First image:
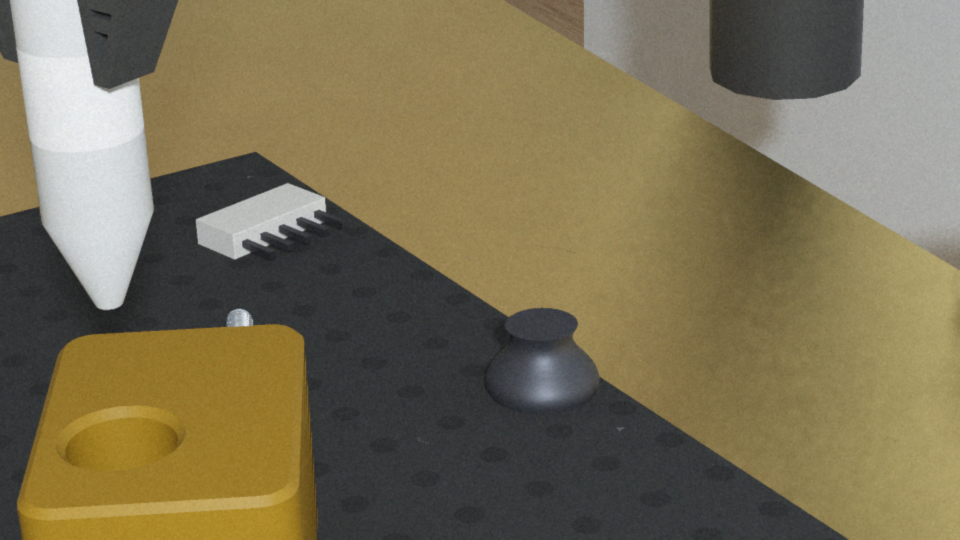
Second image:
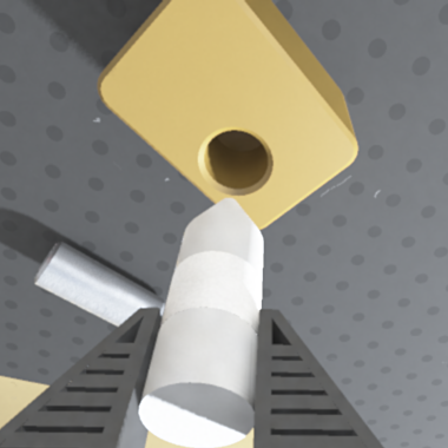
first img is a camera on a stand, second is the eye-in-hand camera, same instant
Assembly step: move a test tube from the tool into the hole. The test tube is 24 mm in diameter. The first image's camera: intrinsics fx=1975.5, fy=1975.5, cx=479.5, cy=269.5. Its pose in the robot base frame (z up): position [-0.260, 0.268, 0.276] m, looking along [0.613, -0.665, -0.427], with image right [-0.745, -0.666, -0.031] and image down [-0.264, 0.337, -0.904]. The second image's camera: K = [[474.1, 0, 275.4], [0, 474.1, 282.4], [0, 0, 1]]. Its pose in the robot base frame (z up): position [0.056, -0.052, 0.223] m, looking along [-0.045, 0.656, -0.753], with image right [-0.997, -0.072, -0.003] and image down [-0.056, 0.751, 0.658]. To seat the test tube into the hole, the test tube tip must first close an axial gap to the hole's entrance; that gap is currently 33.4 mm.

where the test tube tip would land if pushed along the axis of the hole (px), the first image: (125, 434)
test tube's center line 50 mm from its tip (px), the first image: (81, 90)
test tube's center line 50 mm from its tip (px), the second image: (213, 310)
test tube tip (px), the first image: (109, 303)
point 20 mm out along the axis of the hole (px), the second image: (232, 189)

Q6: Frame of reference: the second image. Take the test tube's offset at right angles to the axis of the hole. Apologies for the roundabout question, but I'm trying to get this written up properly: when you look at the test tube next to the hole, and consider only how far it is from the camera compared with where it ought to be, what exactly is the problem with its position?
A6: It's too close to the camera

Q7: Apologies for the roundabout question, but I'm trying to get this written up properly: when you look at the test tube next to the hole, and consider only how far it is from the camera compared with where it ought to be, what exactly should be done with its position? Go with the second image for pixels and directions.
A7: Move it farther from the camera
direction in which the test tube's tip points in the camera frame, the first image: [0.04, 0.90, 0.43]

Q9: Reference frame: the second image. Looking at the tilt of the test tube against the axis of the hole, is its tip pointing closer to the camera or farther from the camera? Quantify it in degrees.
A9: 0°

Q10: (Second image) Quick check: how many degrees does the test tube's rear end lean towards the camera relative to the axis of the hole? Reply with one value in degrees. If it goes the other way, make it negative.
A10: 0
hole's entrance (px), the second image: (235, 163)
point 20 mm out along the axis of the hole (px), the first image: (111, 359)
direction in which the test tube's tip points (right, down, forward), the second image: [0.01, -0.66, 0.75]
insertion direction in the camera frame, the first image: [0.03, 0.90, 0.43]
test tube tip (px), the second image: (229, 205)
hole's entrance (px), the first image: (120, 437)

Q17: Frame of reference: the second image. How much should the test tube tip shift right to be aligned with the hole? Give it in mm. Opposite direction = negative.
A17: 0.3
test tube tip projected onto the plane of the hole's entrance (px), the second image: (235, 159)
